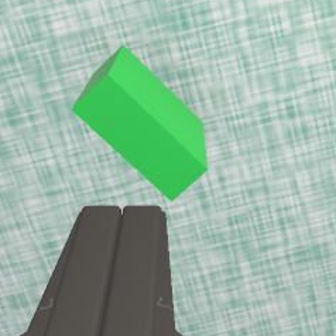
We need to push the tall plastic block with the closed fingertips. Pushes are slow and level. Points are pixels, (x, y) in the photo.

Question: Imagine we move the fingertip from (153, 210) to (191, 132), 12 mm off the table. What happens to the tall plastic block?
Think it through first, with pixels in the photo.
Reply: In the photo, it goes mostly up.
The center of mass is at (145, 116). Projected to the push's height, it's at (147, 105).
The push's line passes right of the center of mass.
Pushing up, right of the center of mass, turns it counterclockwise.
Answer: It slides, and turns counterclockwise by about 35° (seen from above).
